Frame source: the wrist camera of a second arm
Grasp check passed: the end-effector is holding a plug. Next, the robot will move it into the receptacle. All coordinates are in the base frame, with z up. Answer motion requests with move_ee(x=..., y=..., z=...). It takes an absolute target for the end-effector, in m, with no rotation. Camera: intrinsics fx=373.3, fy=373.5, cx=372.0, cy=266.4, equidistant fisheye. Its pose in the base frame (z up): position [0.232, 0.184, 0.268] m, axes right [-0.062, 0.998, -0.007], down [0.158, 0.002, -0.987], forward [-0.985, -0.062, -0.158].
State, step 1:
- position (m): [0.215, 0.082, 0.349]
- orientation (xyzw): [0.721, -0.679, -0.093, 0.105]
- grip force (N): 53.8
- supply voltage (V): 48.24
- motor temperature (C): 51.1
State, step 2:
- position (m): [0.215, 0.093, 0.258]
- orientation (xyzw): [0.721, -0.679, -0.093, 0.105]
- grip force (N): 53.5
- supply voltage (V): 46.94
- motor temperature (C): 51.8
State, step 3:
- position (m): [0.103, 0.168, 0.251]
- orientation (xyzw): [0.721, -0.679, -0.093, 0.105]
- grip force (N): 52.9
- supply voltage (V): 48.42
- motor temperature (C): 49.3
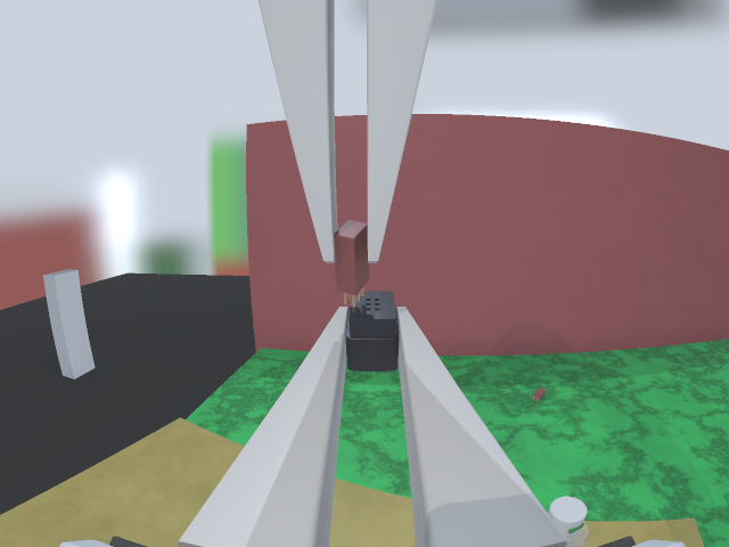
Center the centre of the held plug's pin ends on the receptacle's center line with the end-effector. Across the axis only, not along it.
move_ee(x=0.102, y=0.175, z=0.251)
